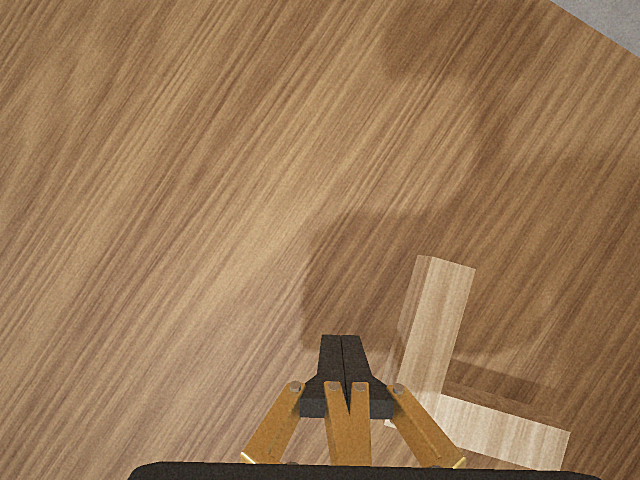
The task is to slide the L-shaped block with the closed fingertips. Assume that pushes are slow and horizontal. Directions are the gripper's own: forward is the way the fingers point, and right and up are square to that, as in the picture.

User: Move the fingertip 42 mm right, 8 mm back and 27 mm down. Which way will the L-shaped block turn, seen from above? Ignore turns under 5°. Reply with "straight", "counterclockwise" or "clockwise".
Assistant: counterclockwise

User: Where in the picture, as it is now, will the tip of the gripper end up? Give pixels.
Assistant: (419, 398)

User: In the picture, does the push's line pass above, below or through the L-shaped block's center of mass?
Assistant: Below it

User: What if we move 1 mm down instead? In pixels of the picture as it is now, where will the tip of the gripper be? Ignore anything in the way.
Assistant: (340, 343)

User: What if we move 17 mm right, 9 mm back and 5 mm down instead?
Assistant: (374, 362)

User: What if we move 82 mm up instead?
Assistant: (346, 183)
